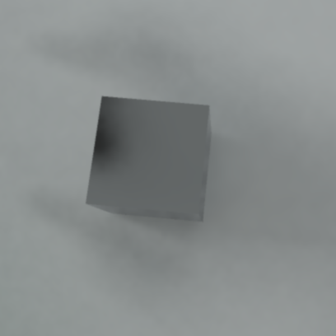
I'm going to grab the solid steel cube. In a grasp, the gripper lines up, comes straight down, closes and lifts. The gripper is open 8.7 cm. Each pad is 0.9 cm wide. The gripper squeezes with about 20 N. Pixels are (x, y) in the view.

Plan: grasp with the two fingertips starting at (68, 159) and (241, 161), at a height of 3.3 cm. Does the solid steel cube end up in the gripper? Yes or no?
Yes
